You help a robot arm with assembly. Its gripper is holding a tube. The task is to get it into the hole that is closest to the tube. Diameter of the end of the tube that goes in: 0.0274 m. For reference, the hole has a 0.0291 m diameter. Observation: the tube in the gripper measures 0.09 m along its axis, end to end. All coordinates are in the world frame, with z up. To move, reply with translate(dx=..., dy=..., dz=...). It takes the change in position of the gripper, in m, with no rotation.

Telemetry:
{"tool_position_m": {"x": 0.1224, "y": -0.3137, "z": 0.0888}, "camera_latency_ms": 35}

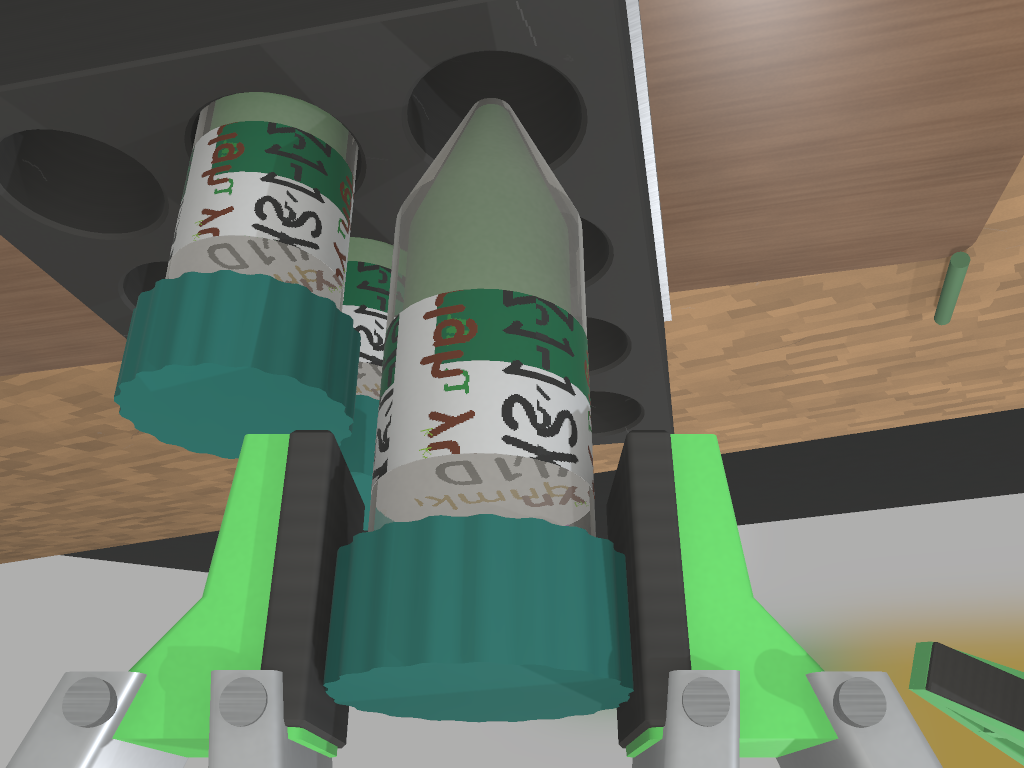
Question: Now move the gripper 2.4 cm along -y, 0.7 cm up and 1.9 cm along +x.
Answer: translate(dx=0.0190, dy=-0.0240, dz=0.0070)
